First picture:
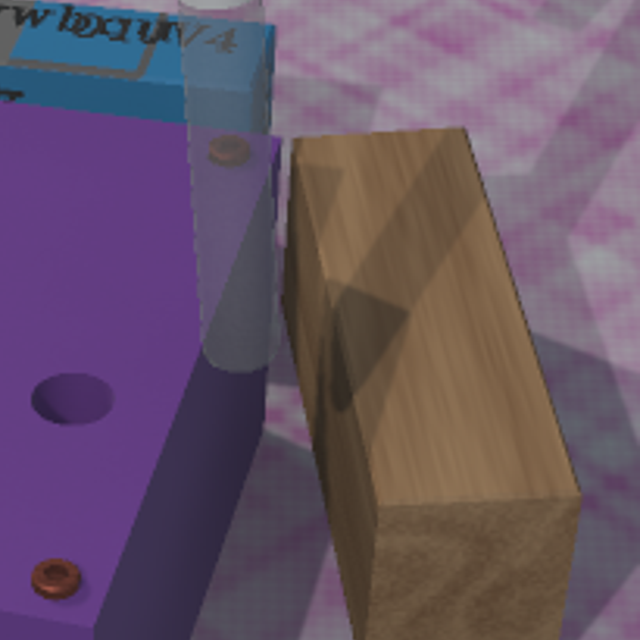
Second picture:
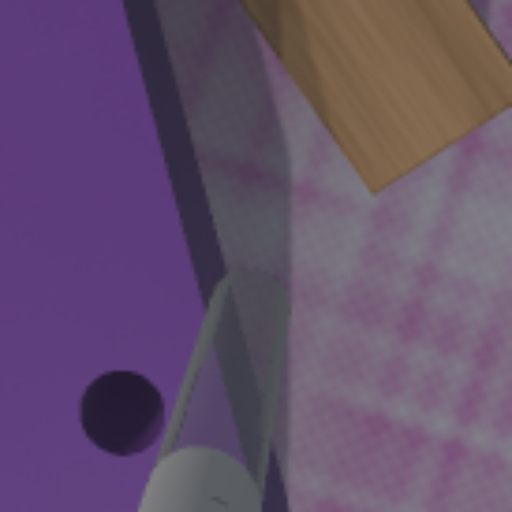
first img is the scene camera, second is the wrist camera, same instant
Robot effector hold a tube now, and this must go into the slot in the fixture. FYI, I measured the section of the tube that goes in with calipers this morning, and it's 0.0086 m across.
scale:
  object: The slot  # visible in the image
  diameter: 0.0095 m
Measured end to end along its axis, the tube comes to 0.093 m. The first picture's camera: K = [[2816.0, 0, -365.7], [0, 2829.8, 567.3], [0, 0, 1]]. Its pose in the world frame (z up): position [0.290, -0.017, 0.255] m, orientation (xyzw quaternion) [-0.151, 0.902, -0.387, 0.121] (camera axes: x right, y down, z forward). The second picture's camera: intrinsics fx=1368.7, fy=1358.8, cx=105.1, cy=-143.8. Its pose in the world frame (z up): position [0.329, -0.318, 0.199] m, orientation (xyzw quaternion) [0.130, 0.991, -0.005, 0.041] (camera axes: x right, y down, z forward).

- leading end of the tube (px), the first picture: [241, 352]
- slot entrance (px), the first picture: [72, 398]
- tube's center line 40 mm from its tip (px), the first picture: [222, 41]
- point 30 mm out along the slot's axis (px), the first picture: [73, 181]
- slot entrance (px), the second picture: [122, 412]
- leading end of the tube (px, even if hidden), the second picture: [251, 305]
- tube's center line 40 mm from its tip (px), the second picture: [211, 468]
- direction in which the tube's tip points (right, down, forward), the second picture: [0.18, 0.00, 0.98]
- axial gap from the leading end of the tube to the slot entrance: 3.0 mm
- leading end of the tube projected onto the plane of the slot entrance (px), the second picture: [250, 296]
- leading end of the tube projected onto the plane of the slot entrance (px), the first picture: [240, 372]

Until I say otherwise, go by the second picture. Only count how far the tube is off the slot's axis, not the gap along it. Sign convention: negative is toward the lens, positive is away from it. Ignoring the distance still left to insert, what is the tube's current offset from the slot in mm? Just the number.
-14.3

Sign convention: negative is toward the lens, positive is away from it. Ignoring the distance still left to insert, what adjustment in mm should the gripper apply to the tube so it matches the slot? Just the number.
14.3

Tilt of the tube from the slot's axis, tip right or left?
right

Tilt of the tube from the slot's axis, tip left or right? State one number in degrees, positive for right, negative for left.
6

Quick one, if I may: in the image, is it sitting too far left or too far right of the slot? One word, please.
right

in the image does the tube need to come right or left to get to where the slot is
left

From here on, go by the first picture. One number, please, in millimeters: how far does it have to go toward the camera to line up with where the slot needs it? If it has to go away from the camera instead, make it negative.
+5.3 mm

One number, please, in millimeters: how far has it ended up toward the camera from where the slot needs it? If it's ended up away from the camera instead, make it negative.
-5.3 mm
